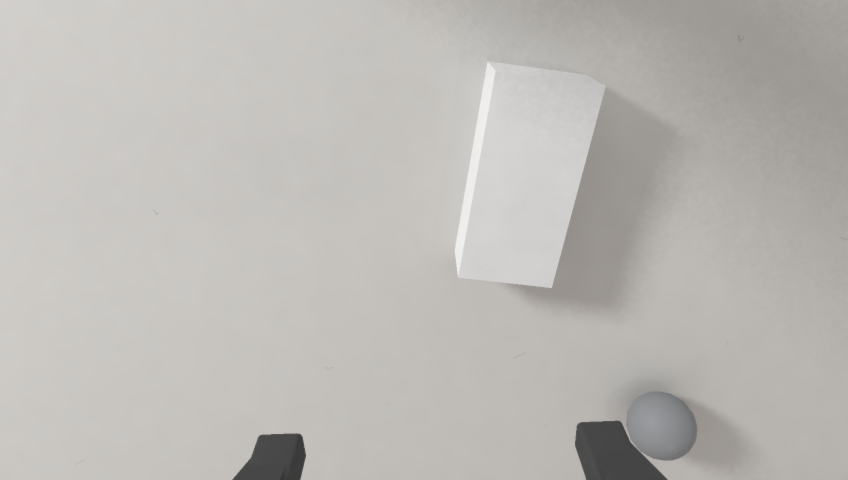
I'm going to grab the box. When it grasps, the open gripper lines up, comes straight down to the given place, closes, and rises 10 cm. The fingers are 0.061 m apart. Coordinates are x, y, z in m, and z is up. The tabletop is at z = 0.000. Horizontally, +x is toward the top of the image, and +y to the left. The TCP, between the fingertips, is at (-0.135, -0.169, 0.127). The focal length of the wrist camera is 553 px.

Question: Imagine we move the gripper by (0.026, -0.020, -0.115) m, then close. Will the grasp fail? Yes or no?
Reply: Yes
